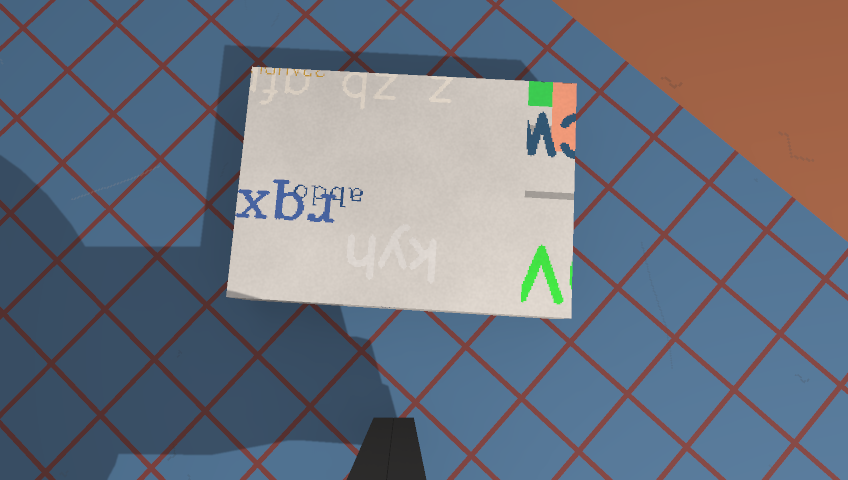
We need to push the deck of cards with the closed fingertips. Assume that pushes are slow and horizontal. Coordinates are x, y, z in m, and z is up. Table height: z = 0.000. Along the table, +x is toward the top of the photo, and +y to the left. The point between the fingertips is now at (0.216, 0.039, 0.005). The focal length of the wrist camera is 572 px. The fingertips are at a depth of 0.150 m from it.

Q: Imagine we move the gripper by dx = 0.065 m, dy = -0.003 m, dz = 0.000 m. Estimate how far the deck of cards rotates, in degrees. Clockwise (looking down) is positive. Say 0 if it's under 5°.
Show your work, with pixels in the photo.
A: The push goes from (394, 434) to (406, 190).
In the photo, it goes mostly up.
The center of mass is at (407, 195).
The push's line passes through the center of mass.
Pushing up, through the center of mass, slides it with almost no turn.
Answer: 0
